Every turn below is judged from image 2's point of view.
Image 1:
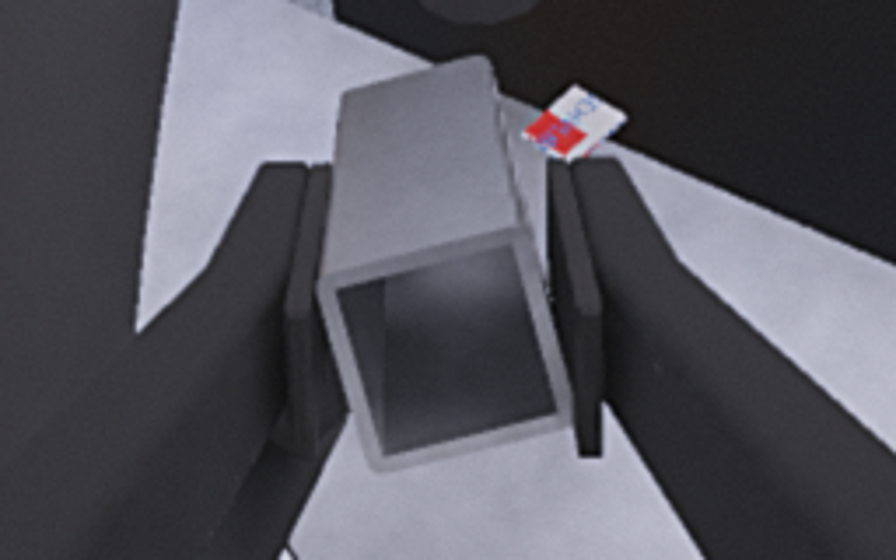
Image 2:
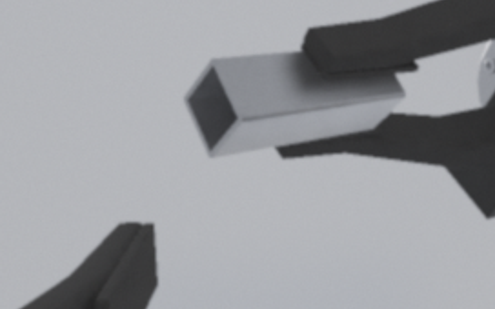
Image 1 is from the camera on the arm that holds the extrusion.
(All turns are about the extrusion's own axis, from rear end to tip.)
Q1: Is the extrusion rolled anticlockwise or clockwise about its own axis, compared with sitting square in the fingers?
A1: clockwise
